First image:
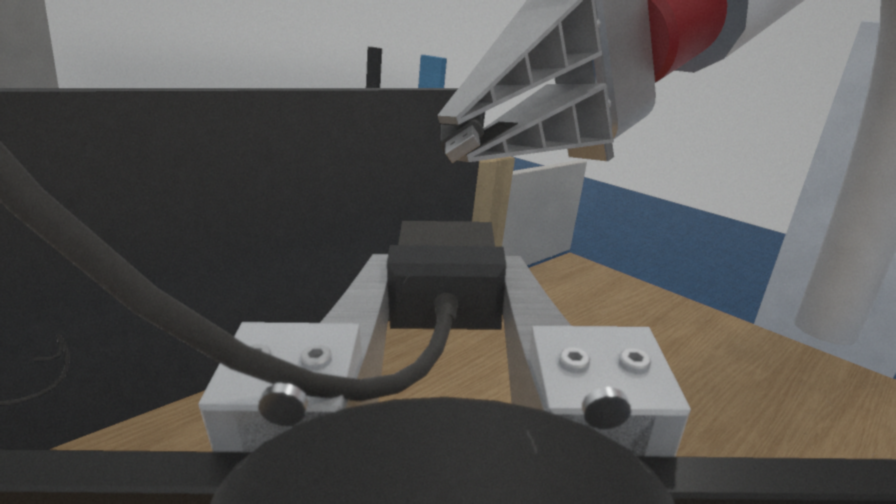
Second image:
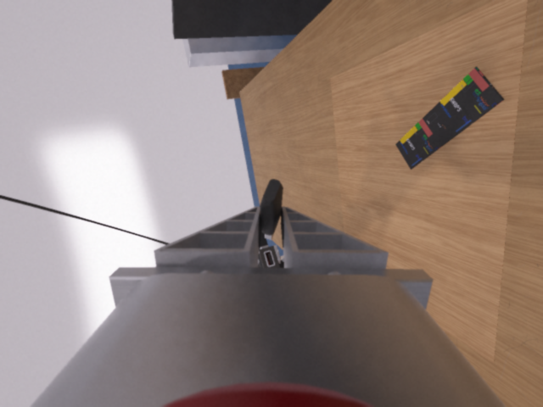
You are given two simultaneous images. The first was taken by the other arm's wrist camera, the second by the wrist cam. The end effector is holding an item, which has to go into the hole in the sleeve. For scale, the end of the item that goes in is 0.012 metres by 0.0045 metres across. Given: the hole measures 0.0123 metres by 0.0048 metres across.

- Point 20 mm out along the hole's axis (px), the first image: (447, 210)
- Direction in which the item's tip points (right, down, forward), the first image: [0.00, 0.50, -0.87]
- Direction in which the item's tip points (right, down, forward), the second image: [0.00, 0.51, 0.86]
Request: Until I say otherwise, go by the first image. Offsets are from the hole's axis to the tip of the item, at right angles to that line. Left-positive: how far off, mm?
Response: -5.2 mm
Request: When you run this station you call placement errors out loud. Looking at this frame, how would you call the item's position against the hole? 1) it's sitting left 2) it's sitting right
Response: 2
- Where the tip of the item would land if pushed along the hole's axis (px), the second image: (271, 264)
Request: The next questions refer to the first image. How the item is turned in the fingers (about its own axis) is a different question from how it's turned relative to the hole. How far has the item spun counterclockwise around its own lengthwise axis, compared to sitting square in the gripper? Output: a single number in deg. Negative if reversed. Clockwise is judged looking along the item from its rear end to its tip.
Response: -19
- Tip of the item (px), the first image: (462, 149)
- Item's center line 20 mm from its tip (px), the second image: (271, 215)
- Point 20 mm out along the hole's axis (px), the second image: (269, 250)
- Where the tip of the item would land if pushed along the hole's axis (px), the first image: (468, 245)
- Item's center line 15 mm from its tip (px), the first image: (461, 135)
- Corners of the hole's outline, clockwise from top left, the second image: (264, 252), (270, 251), (274, 264), (268, 265)
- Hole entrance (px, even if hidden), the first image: (446, 245)
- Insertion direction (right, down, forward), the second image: [0.00, 0.51, 0.86]
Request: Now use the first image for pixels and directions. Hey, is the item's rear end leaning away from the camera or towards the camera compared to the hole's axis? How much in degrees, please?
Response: 0°
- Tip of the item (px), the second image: (271, 230)
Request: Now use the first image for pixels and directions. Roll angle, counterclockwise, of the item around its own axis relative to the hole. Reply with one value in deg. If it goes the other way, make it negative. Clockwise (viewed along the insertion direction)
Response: -35
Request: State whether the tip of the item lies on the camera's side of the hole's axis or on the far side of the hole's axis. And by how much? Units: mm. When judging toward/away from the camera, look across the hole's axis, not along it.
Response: 0.2 mm to the far side
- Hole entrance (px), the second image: (269, 258)
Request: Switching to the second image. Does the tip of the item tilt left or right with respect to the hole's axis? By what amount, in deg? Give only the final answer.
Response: 0°
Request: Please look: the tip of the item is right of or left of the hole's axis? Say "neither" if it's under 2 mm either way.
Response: neither
